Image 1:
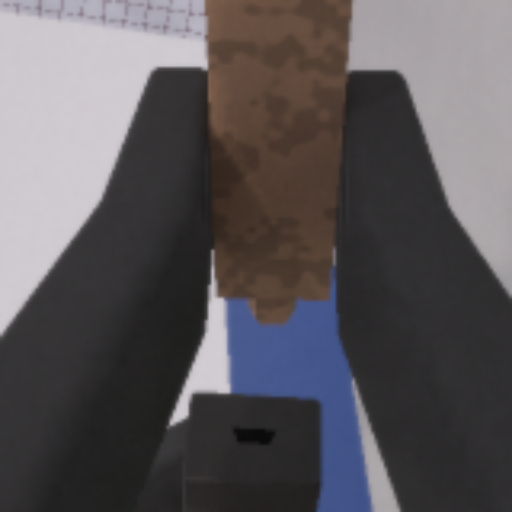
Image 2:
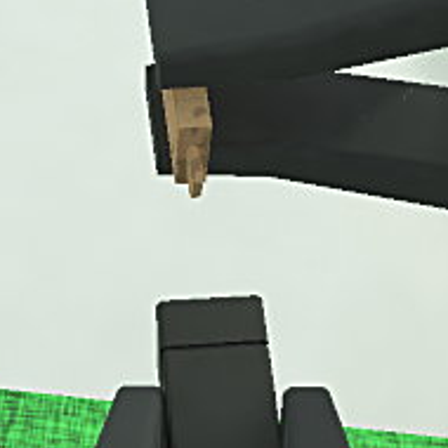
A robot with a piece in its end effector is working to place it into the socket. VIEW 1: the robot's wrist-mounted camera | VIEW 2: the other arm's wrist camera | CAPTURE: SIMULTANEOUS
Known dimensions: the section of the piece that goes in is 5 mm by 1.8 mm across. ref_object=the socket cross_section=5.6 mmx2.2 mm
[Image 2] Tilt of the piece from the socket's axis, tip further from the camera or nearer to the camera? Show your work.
Tip at (197, 190)
10 mm back along its center line: (188, 129)
If it were straight, that would be at (190, 131)
The difference has a component of 2.7 px nearer to the camera
At about 5.32 px/mm, that's 2.7 / 5.32 = 0.5 mm
Its back end leans asin(0.5 / 10) = 3° that way, so its tip points further from the camera
So: further

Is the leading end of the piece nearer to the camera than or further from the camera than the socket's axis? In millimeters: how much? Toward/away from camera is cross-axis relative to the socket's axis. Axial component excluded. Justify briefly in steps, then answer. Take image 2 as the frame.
Image 2: tip at (197, 190), socket at (205, 330)
Image 1: tip at (272, 320), socket at (254, 436)
Let g be the gap along the axis, d the offset away from image 2's camera, and s the offset to the right in image 2
s ≈ 1.2 mm
In image 2 it looks 19.5 mm out along the axis: 0.87 g - 0.49 d = 19.5
In image 1 it looks 0.9 mm across the axis (right is positive): 1.0 d - 0.1 s = 0.9
Solving: g = 23.0 mm, d = 1.0 mm
So: further, 1.0 mm

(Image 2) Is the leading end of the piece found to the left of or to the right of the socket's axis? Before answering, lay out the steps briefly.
Tip at (197, 190), socket at (205, 330)
Gap along the axis ≈ 22.9 mm
Pushed straight in, it lands at (214, 333)
Its miss has a component of 9.0 px to the right
Scale that way ≈ 7.35 px/mm
Offset = 9.0 / 7.35 = 1.2 mm
So: right

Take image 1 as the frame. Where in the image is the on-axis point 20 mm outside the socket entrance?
(263, 328)

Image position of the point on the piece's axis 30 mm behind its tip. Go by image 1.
(277, 73)

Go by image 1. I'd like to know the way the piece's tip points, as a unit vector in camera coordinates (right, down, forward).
[0.00, 0.72, 0.69]

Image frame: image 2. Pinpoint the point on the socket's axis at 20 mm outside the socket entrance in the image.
(190, 203)

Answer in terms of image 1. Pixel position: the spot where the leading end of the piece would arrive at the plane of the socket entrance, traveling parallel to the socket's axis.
(260, 445)

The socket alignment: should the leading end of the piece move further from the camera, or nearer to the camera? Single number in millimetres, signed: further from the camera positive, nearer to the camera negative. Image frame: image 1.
1.3

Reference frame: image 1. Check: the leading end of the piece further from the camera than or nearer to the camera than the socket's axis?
nearer
